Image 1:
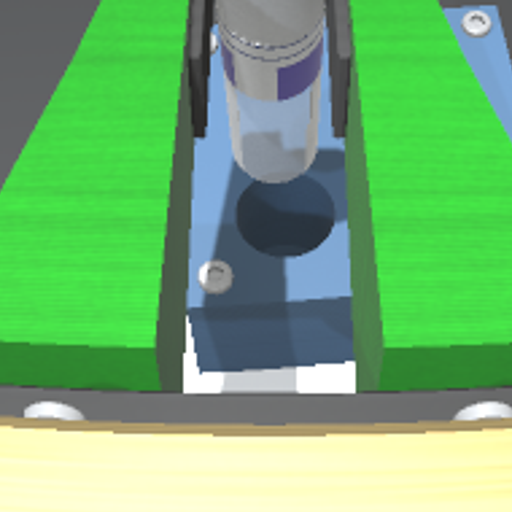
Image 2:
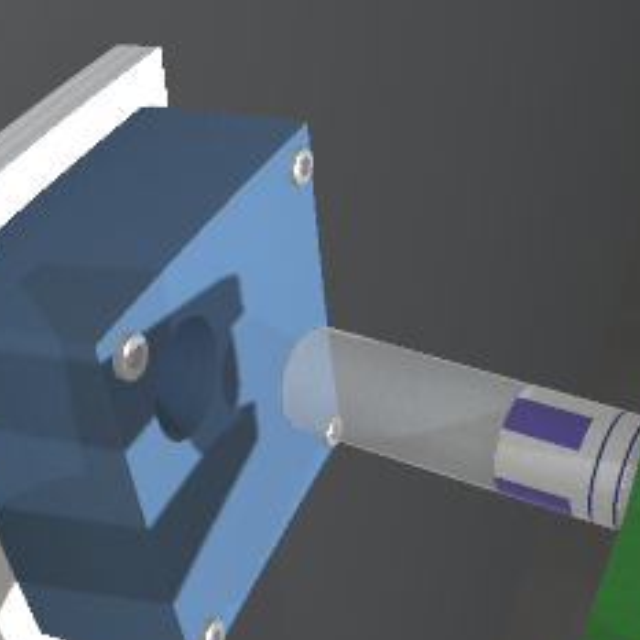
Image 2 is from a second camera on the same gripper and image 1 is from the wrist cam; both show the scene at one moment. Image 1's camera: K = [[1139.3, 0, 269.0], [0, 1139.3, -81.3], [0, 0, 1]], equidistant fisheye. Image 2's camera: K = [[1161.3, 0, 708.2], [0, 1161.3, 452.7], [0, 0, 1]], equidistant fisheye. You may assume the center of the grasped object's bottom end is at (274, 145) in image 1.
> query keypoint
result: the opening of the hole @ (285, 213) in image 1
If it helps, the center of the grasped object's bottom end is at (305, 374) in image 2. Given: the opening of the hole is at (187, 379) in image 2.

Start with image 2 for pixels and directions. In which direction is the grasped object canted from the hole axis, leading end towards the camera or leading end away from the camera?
Away
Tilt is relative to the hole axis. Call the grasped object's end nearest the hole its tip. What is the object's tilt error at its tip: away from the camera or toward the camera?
The tip is off by 8° away from the camera.
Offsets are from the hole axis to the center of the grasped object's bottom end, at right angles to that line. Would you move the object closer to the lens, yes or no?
Yes
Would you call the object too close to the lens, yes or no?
No
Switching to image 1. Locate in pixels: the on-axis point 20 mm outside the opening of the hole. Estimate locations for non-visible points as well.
(285, 157)
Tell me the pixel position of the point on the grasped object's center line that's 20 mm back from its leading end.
(273, 97)
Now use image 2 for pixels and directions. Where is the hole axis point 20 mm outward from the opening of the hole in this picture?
(308, 402)
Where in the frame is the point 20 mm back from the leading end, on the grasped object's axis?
(425, 411)
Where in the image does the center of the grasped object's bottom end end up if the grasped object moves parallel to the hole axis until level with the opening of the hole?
(198, 355)
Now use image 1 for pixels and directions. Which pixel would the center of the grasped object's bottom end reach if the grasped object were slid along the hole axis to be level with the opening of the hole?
(275, 196)
